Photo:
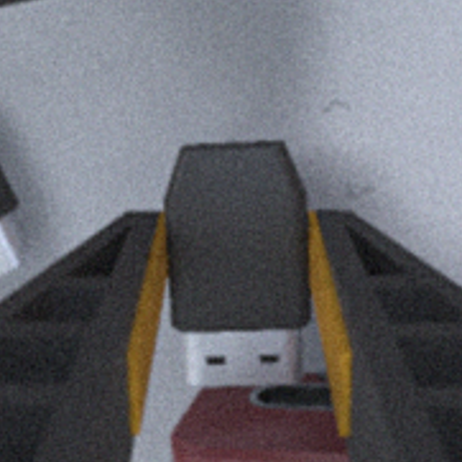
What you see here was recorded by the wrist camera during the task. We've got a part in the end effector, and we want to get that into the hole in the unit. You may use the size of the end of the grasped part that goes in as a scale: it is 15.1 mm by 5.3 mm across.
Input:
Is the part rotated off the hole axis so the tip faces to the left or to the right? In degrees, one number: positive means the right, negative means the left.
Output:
-4
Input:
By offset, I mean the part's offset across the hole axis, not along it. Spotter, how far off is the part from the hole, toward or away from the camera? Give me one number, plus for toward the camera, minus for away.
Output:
-1.3 mm
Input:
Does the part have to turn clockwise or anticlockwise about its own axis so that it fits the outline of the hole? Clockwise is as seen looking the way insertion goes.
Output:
Clockwise
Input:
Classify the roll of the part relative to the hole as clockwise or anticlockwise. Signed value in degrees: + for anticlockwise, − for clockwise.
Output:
16
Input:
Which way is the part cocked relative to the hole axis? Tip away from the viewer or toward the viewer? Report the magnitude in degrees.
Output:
Toward, 2°
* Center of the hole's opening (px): (316, 396)
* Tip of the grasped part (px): (243, 379)
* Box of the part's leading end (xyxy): [185, 370, 302, 388]
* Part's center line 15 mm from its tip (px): (238, 263)
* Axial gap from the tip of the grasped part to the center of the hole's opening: 2.6 mm
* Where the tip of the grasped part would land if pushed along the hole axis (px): (246, 398)
